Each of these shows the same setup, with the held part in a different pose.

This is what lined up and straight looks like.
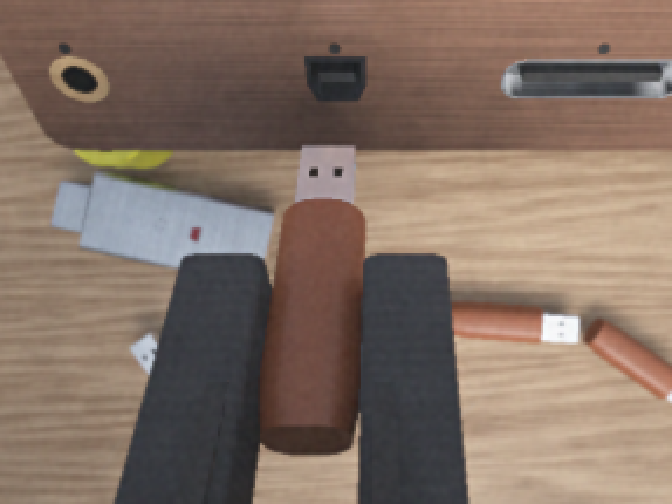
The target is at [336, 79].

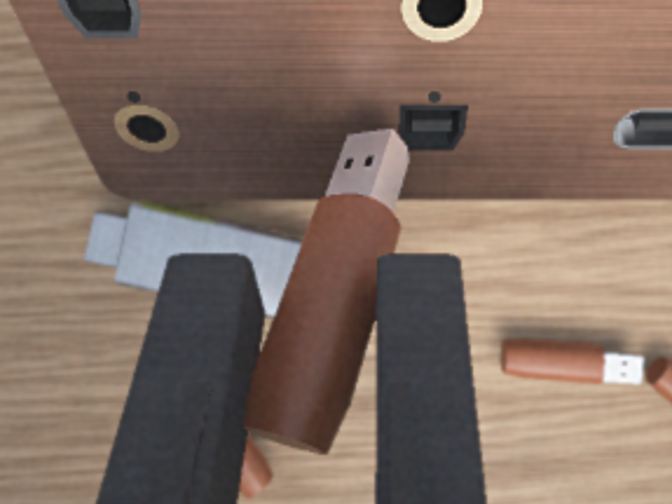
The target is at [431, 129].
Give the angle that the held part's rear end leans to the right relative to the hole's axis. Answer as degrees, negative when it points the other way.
-16
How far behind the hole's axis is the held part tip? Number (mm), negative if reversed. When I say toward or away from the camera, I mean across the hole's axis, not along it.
-4
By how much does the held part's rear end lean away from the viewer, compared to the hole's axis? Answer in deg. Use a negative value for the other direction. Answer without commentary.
11
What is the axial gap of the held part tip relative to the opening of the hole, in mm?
8 mm
